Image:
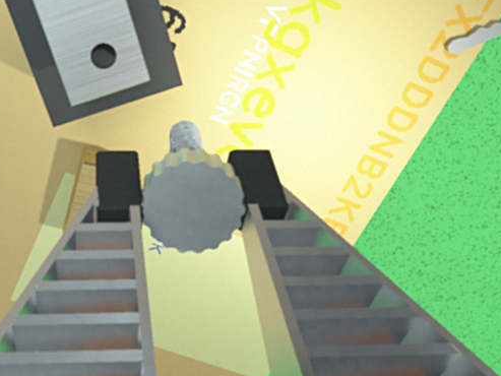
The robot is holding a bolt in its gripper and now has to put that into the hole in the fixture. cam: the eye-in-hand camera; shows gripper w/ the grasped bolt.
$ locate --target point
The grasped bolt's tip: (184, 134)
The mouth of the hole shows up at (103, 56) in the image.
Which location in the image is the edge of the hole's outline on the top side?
(103, 42)

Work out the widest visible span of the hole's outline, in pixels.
27

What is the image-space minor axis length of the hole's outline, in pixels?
26

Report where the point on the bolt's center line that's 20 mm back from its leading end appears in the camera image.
(187, 165)

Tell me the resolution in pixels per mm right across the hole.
3.0

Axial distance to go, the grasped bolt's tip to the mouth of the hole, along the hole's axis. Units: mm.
Unclear from nearly end-on: probably 55 to 76 mm. A side view would settle it.

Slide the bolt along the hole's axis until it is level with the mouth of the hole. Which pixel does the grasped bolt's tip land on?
(156, 79)

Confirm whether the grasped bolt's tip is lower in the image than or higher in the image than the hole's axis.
lower

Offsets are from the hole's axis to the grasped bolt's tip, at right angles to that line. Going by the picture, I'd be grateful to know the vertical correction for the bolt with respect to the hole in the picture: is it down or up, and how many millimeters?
Up, 8.2 mm

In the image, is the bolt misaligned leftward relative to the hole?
No

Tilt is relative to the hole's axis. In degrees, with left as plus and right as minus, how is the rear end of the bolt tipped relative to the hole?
+8°

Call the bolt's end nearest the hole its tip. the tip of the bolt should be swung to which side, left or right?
left
